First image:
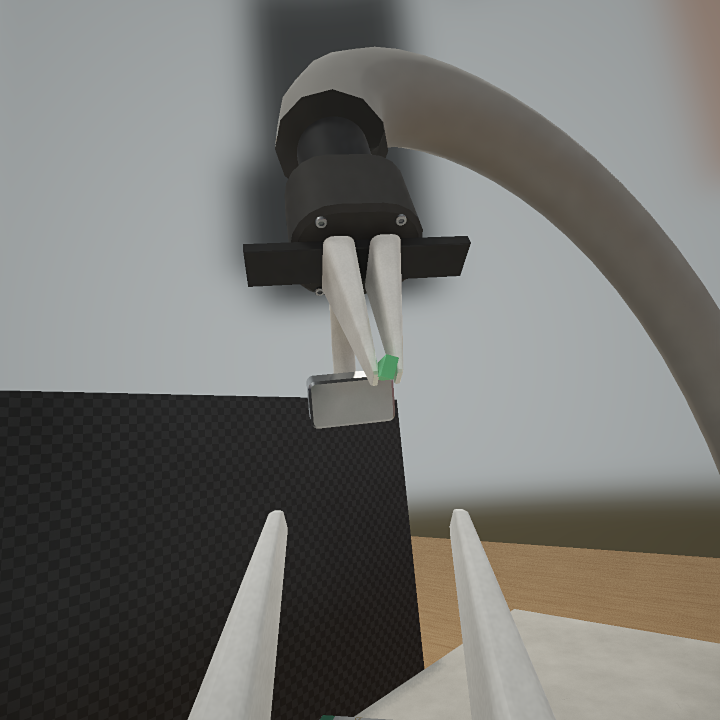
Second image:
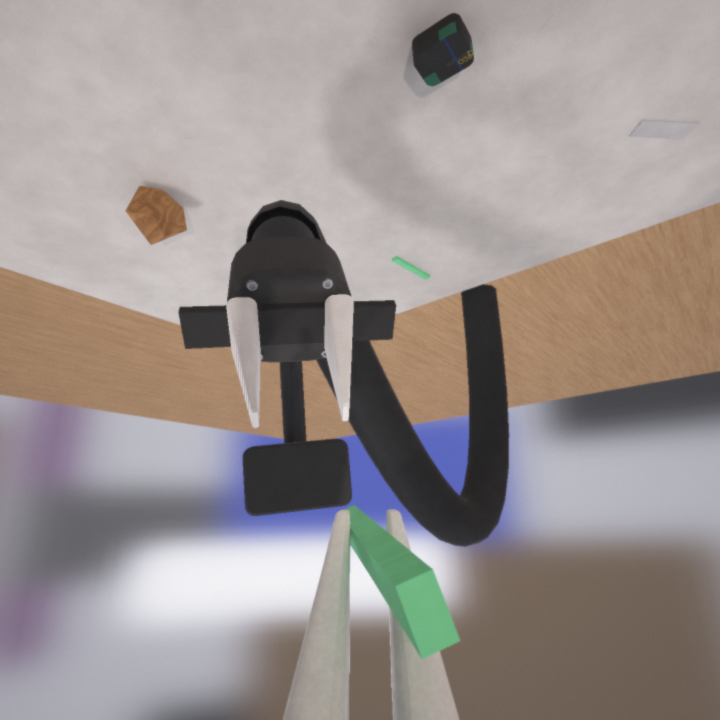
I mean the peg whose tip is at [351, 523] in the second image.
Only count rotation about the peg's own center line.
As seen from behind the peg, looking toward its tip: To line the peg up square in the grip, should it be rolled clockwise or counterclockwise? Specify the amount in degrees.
clockwise, 20°

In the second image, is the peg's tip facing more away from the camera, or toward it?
away
